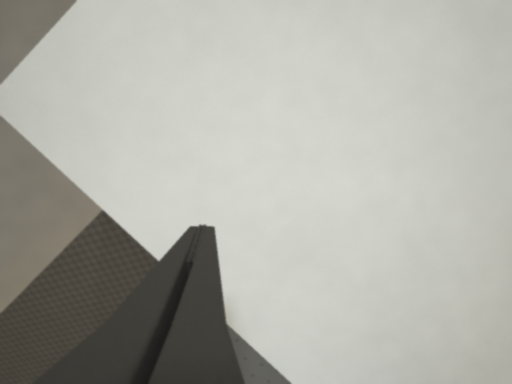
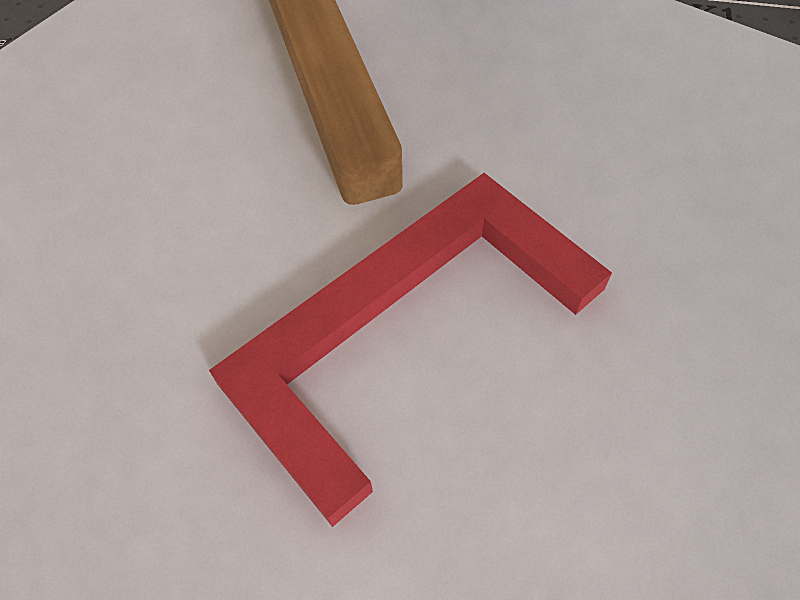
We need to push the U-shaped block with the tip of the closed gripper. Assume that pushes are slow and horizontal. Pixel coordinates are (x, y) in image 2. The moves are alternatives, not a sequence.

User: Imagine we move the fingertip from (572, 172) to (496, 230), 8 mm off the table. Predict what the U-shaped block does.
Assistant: It slides along with almost no turn.

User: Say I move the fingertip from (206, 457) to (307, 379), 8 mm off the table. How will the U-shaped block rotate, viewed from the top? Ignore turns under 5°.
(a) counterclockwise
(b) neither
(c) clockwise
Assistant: b

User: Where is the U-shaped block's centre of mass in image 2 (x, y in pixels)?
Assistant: (398, 309)
